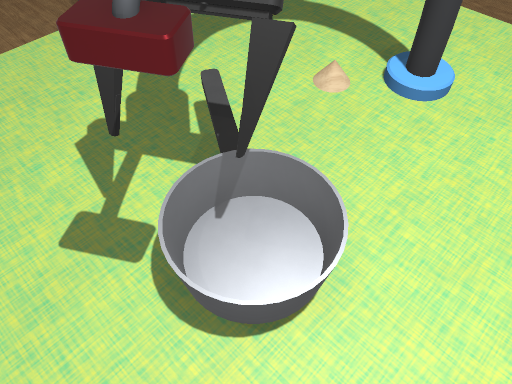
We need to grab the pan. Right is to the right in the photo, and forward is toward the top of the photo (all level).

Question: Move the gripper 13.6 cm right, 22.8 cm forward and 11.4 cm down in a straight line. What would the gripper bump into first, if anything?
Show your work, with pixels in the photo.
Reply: Path of the gripper's tip: (175, 146) to (303, 90)
Height above the table: 9.8 cm to -1.6 cm
After 13.0 cm, a finger hits the pan at (205, 91).
Answer: The pan
